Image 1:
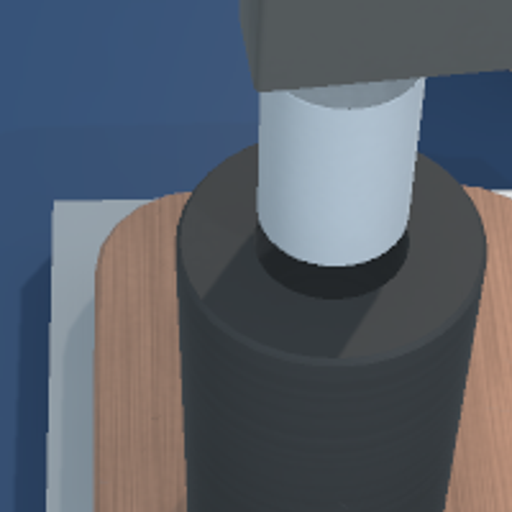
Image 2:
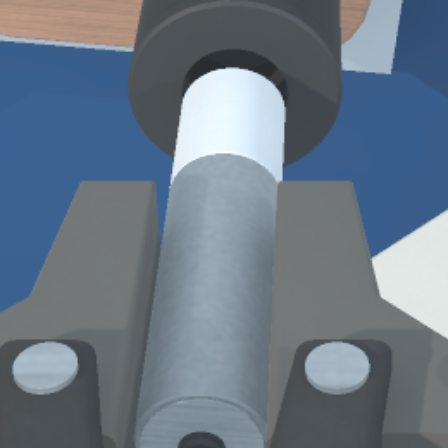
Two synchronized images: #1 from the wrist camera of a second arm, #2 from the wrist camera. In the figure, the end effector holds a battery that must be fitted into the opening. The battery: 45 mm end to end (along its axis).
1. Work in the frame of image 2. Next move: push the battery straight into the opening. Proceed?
Yes. It's lined up and straight, so push it straight in.
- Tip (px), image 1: (332, 213)
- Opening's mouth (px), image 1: (331, 239)
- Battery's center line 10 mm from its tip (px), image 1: (340, 102)
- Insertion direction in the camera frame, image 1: [-0.01, 0.50, 0.87]
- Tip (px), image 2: (233, 108)
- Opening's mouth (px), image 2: (234, 93)
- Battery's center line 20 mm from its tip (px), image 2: (221, 238)
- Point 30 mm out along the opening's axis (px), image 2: (218, 296)
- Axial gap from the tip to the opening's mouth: 2.6 mm
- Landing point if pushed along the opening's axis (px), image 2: (234, 93)
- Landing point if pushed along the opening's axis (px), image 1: (331, 239)
